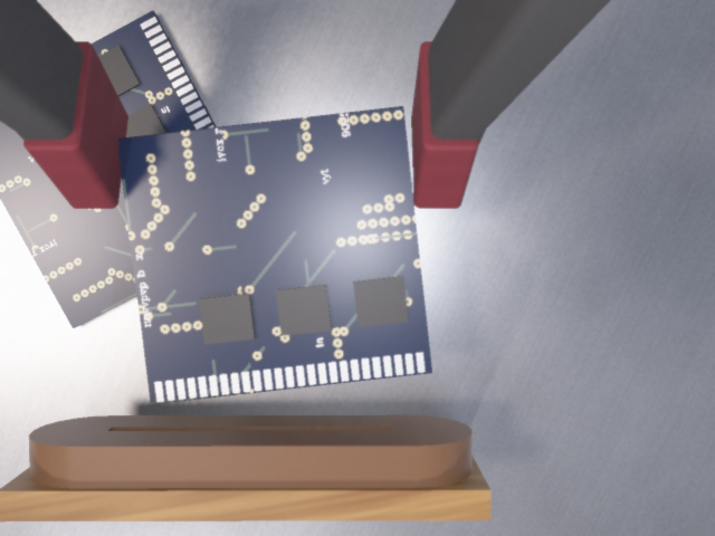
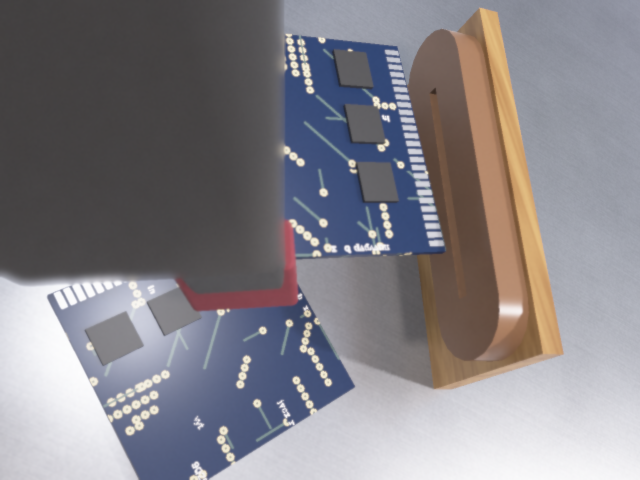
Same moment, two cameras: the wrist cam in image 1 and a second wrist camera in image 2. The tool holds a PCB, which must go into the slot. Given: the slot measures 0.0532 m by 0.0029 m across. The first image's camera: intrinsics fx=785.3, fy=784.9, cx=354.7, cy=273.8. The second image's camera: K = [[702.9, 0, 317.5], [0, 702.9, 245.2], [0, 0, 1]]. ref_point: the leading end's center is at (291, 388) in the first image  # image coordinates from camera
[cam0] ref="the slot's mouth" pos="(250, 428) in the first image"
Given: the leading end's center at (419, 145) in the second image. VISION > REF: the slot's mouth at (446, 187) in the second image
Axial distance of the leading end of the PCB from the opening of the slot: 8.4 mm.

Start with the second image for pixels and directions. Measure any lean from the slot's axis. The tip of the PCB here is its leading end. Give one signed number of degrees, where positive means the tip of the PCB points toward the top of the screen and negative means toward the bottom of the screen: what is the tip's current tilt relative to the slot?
5.8
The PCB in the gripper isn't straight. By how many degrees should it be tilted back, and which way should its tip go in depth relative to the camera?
2.9°, tip toward the camera
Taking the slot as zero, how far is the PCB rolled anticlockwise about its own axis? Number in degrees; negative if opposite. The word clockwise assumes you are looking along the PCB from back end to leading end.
-0.4
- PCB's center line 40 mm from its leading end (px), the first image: (266, 170)
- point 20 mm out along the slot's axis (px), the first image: (250, 323)
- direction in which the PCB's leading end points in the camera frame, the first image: [0.11, 0.99, 0.05]
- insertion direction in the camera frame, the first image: [0.00, 1.00, 0.06]
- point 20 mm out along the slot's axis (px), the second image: (371, 177)
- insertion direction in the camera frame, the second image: [0.91, 0.08, 0.40]
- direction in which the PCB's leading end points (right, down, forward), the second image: [0.90, -0.03, 0.43]
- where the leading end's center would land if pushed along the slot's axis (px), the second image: (450, 150)
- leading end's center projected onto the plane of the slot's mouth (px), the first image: (292, 433)
